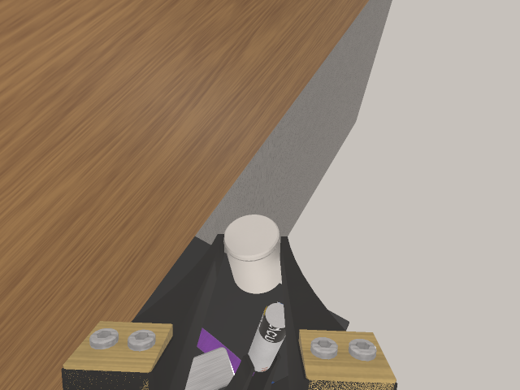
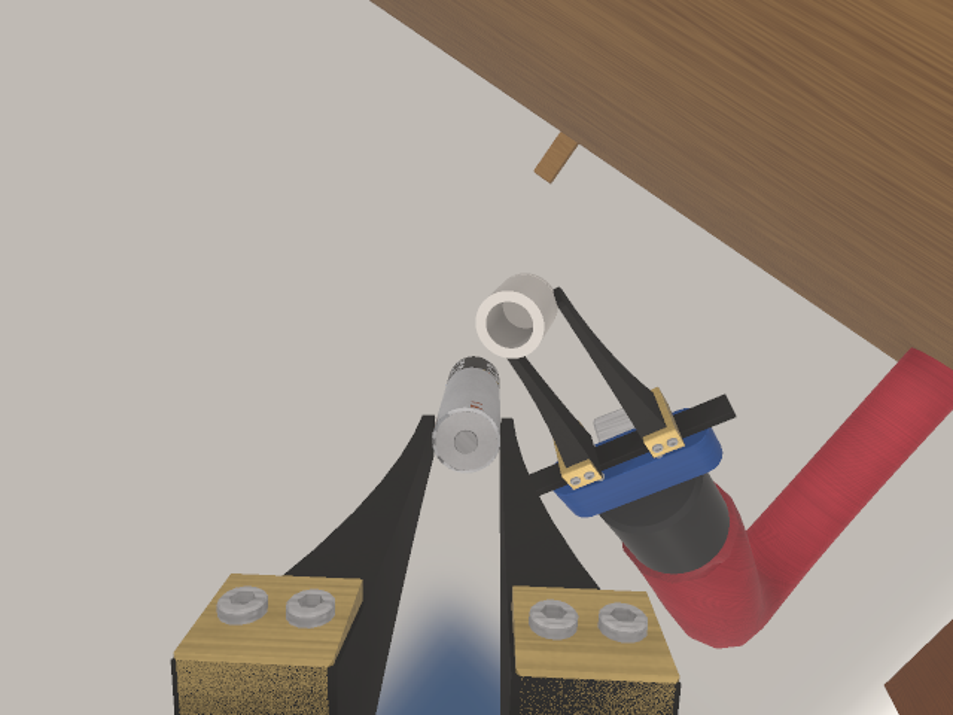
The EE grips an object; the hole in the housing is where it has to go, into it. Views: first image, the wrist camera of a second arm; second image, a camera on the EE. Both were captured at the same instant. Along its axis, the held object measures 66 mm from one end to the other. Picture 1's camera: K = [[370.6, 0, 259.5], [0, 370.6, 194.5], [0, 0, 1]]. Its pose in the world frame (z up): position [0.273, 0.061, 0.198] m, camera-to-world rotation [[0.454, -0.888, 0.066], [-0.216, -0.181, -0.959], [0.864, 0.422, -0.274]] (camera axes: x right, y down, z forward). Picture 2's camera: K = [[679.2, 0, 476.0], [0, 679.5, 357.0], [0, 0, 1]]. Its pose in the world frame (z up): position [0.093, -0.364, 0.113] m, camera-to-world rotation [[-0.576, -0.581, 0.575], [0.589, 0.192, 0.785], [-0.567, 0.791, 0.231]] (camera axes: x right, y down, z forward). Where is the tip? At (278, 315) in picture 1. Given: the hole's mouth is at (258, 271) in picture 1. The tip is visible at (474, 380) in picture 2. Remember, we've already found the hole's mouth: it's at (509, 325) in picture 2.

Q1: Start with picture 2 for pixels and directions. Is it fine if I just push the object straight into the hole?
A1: Not yet. Swing the object's rear end 15° left and 8° down in the image, pivoting on its tip. Shift the object 3.9 mm right and 10.2 mm up in the image. Then push it straight in.
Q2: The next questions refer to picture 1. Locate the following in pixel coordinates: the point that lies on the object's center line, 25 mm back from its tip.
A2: (270, 333)
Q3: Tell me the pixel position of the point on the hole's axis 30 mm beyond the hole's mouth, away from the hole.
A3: (264, 300)
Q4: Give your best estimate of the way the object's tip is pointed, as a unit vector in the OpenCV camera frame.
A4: [0.18, -0.71, -0.68]
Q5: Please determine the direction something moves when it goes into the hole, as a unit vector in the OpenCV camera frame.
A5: [-0.11, -0.72, -0.68]
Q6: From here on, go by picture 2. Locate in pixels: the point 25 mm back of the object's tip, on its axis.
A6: (471, 400)
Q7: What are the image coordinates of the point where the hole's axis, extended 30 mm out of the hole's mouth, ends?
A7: (489, 349)
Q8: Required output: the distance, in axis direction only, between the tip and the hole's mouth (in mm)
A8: 36.1 mm
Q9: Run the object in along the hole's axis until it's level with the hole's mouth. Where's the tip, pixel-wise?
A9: (499, 348)
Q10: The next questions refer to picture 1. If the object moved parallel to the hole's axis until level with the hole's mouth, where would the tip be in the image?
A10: (273, 281)
